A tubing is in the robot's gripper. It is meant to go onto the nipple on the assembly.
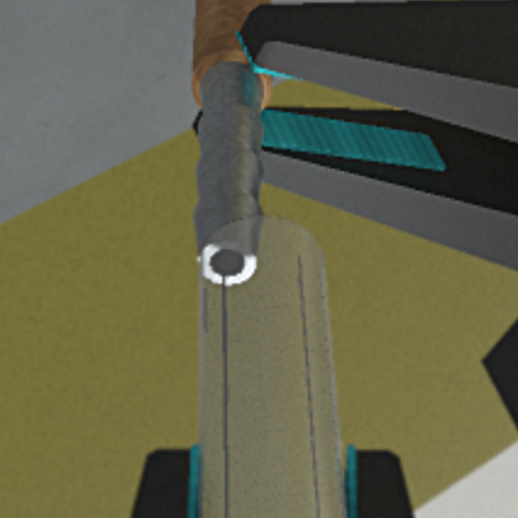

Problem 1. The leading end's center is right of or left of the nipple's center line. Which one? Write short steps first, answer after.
Leading end at (261, 265), nipple at (227, 262)
Gap along the axis ≈ 3.6 mm
Pushed straight on, it lands at (261, 241)
Its miss has a component of 33.9 px right
Scale that way ≈ 9.96 px/mm
Offset = 33.9 / 9.96 = 3.4 mm
=> Right
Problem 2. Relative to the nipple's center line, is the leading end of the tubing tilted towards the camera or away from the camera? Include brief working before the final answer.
If it were straight, the tubing would be seen about 41° from end-on
It's seen about 37° from end-on
Its rear end leans 41 - 37 = 4° towards the camera, so its leading end points away from the camera
=> Away
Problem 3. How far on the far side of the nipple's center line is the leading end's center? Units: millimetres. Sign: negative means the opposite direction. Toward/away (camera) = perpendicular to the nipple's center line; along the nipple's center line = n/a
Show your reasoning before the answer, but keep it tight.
Leading end at (261, 265), nipple at (227, 262)
Gap along the axis ≈ 3.6 mm
Pushed straight on, it lands at (261, 241)
Its miss has a component of 22.3 px towards the camera
Scale that way ≈ 7.76 px/mm
Offset = 22.3 / 7.76 = 2.9 mm
=> -2.9
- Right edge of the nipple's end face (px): (255, 263)
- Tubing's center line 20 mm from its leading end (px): (267, 406)
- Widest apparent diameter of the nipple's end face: 57 px
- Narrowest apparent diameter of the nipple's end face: 43 px
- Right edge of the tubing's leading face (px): (323, 265)
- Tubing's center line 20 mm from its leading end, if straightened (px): (261, 417)
